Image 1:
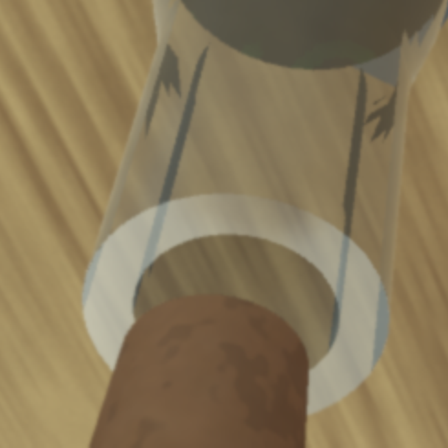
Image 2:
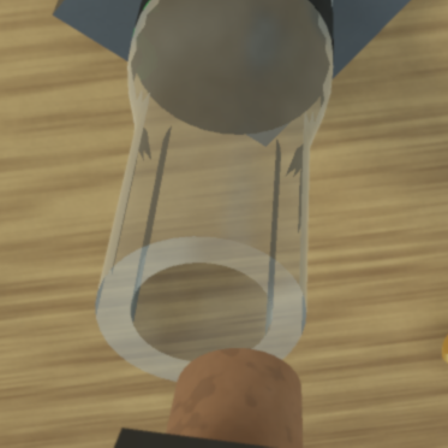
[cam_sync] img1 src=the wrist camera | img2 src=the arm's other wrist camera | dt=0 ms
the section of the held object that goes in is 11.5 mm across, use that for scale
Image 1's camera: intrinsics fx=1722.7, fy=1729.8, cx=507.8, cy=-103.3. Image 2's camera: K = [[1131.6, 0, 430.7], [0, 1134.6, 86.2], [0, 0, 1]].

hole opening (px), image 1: (236, 314)
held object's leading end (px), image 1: (214, 365)
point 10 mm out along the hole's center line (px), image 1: (211, 442)
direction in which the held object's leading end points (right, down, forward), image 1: [-0.01, -0.50, 0.86]
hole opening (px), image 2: (202, 314)
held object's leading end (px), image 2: (239, 390)
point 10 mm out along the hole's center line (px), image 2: (191, 404)
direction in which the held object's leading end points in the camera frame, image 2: [-0.06, -0.58, 0.81]
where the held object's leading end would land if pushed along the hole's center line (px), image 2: (245, 319)
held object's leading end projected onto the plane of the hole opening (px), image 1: (235, 265)

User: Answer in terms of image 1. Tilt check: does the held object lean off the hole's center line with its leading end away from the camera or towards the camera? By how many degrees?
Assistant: towards, 0.4°

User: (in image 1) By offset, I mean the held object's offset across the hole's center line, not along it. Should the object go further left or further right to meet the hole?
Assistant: right

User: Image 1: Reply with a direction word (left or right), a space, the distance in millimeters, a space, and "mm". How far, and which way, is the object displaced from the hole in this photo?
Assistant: left 0.6 mm

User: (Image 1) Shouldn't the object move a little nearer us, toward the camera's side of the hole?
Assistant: No

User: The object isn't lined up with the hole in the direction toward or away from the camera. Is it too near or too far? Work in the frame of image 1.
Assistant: Too near

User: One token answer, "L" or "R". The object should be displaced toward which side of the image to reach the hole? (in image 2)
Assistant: L
